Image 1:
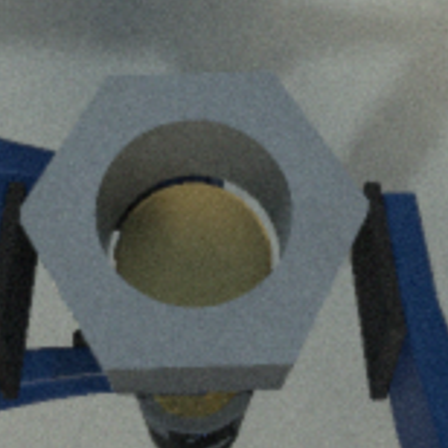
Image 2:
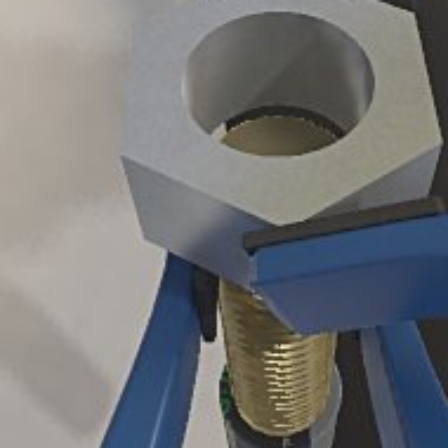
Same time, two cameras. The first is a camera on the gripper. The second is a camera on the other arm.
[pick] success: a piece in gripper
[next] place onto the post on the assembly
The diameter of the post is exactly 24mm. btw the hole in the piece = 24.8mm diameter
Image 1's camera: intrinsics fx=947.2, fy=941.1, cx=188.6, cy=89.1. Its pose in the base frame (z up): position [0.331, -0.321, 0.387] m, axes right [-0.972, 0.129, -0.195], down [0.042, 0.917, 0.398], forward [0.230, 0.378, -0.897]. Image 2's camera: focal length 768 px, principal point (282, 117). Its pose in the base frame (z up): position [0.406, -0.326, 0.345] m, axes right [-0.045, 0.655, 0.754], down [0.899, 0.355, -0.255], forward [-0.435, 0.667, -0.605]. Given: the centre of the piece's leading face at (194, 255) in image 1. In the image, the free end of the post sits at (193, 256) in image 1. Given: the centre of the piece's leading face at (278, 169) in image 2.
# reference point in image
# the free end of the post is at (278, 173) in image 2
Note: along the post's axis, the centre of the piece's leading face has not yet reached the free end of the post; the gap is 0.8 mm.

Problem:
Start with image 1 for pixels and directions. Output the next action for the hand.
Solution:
It's lined up and straight, so slide it straight on.
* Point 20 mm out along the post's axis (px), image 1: (193, 211)
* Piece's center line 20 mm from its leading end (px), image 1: (194, 210)
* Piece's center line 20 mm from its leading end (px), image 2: (278, 80)
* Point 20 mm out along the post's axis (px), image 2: (277, 85)
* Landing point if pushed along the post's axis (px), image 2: (278, 172)
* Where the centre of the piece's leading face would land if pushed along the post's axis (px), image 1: (194, 256)
